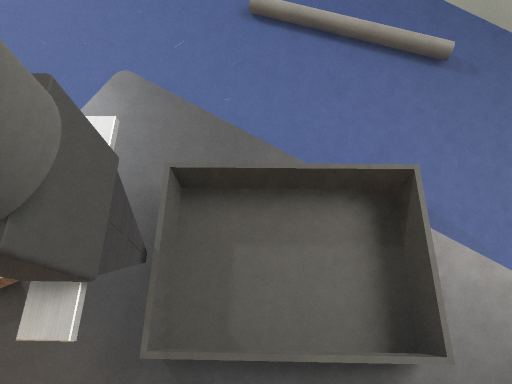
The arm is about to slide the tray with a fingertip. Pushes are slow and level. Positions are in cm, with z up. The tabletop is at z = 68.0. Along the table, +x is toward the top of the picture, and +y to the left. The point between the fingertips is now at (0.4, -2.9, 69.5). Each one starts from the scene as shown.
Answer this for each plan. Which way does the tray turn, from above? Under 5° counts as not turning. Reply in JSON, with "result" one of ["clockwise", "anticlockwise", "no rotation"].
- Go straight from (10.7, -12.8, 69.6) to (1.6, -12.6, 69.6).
{"result": "anticlockwise"}
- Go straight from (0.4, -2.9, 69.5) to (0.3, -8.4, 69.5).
{"result": "no rotation"}
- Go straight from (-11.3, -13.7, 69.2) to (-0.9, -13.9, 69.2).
{"result": "no rotation"}
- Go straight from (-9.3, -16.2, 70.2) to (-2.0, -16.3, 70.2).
{"result": "anticlockwise"}
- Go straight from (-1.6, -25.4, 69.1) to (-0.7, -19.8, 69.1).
{"result": "no rotation"}
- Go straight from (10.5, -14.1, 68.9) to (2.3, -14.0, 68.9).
{"result": "no rotation"}
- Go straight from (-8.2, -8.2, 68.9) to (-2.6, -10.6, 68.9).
{"result": "clockwise"}
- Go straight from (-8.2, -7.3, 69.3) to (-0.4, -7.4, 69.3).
{"result": "clockwise"}
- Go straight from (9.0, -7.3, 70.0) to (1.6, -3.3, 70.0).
{"result": "anticlockwise"}
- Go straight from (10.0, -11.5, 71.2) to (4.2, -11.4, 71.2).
{"result": "anticlockwise"}
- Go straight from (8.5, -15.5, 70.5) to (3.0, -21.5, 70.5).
{"result": "clockwise"}
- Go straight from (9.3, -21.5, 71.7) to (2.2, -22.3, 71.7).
{"result": "clockwise"}
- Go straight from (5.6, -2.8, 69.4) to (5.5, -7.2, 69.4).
{"result": "clockwise"}
